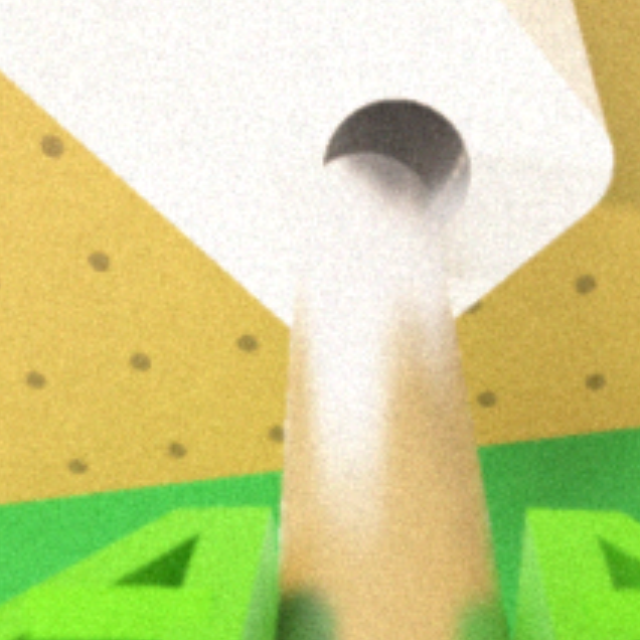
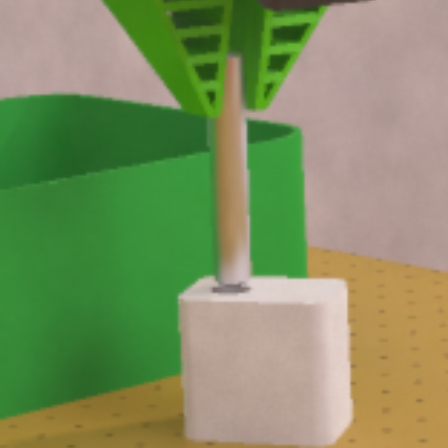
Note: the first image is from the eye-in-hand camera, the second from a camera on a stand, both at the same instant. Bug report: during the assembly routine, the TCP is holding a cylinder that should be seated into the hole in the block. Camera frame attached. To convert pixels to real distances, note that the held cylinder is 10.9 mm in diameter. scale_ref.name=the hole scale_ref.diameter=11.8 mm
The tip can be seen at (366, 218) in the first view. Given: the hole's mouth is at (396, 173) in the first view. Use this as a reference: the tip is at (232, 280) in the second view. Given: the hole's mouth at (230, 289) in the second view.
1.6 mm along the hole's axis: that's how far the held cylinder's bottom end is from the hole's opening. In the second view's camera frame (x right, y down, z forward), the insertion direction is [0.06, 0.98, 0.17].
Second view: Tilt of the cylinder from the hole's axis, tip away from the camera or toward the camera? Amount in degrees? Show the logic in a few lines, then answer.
If it were straight, the cylinder would be seen about 77° from end-on
It's seen about 70° from end-on
Its rear end leans 77 - 70 = 7° toward the camera, so its tip points away from the camera
Answer: away, 7 degrees
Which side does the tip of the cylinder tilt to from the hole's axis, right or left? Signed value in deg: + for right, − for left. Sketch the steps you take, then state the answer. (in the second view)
Tip at (232, 280)
50 mm back along its center line: (226, 117)
If it were straight, that would be at (224, 112)
The difference has a component of 2.3 px right
At about 3.48 px/mm, that's 2.3 / 3.48 = 0.7 mm
Its rear end leans asin(0.7 / 50) = 1° that way, so its tip points left
Answer: -1
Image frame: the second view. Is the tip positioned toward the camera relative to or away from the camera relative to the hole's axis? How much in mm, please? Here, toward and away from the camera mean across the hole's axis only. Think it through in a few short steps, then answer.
The second view: tip at (232, 280), hole at (230, 289)
The first view: tip at (366, 218), hole at (396, 173)
Let g be the gap along the axis, d the offset away from the second view's camera, and s the offset to the right in the second view
s ≈ 0.6 mm
In the second view it looks 2.5 mm out along the axis: 0.97 g + 0.23 d = 2.5
In the first view it looks 3.4 mm out along the axis: 0.42 g + 0.79 d - 0.44 s = 3.4
Solving: g = 1.7 mm, d = 3.7 mm
Answer: away, 3.7 mm
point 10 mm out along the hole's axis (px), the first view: (396, 234)
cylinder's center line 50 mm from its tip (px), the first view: (389, 599)
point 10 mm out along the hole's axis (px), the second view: (229, 256)
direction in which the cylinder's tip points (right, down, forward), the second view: [0.06, 0.96, 0.28]
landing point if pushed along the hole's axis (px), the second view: (232, 286)
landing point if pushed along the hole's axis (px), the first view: (366, 209)
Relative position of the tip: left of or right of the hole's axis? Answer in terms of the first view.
left
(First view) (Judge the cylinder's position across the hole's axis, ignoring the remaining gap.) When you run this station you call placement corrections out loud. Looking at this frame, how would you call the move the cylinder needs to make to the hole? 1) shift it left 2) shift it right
2
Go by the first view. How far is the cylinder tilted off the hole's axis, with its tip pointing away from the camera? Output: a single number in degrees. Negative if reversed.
+6
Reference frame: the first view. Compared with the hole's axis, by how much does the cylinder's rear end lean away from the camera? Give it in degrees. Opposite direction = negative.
-6
